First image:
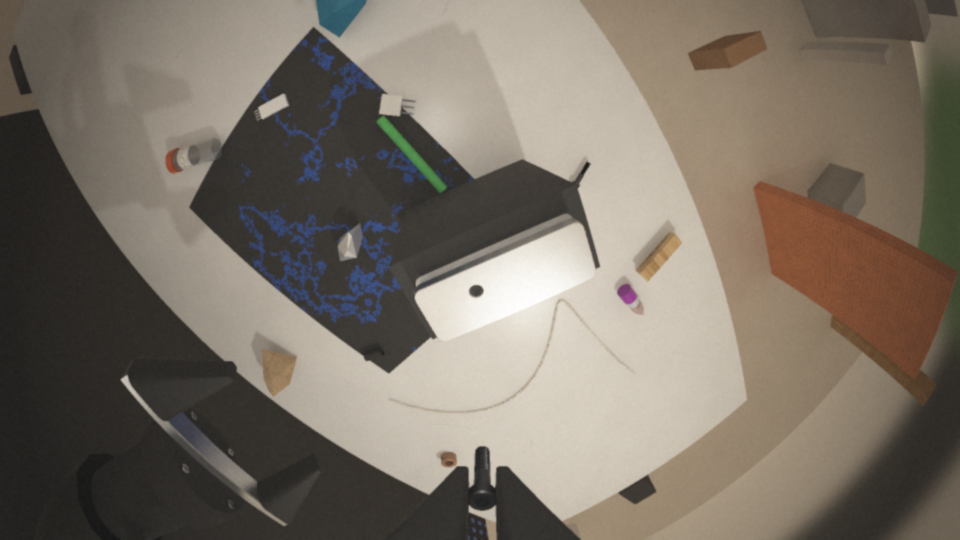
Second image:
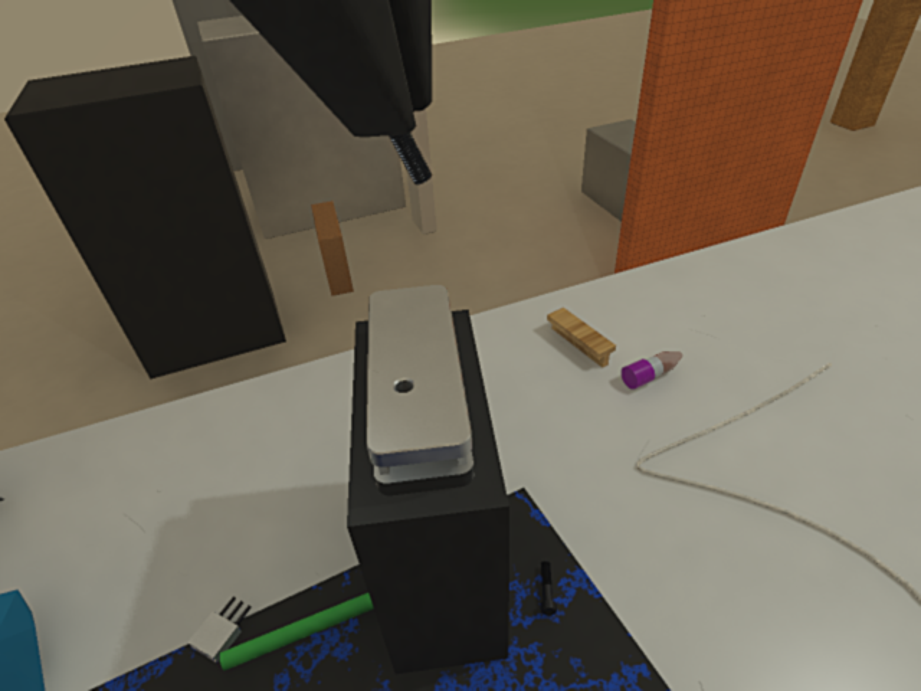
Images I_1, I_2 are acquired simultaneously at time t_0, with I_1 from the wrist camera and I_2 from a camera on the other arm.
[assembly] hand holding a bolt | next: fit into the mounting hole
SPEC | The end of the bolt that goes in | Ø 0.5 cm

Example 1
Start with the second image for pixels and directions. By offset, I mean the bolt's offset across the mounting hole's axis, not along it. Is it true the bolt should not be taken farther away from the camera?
No
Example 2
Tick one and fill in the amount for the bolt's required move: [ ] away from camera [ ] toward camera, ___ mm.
Away from camera, 14 mm
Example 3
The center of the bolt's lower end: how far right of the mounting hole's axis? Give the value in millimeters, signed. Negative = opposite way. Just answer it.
13
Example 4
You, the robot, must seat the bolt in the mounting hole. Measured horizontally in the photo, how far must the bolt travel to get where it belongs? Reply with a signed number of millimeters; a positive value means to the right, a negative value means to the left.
-13 mm
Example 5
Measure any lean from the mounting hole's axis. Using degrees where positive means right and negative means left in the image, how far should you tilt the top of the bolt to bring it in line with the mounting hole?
21°
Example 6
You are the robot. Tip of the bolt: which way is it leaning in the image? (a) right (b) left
a
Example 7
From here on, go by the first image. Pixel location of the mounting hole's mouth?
[476, 291]
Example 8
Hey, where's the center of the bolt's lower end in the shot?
[482, 451]
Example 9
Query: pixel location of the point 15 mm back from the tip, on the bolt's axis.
[482, 479]
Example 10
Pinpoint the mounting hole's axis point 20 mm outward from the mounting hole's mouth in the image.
[481, 313]
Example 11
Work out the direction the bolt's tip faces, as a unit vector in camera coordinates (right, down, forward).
[0.01, -0.07, 1.00]
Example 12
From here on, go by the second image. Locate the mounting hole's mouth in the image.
[403, 385]
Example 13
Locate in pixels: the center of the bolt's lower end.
[423, 179]
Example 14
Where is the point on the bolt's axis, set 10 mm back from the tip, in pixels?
[403, 141]
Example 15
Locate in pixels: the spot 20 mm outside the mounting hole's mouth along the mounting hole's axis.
[396, 340]
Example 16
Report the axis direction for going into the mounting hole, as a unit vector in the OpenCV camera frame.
[0.05, 0.75, 0.66]
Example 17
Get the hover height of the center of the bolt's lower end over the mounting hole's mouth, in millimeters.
78 mm
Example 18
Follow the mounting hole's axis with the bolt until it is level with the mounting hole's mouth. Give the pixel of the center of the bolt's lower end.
[446, 408]
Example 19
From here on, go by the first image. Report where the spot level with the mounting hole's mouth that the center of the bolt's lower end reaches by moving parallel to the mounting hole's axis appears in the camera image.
[462, 322]
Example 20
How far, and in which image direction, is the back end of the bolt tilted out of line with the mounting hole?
4° to the left
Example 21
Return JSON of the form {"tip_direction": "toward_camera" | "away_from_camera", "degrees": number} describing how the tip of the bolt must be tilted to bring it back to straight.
{"tip_direction": "toward_camera", "degrees": 21}
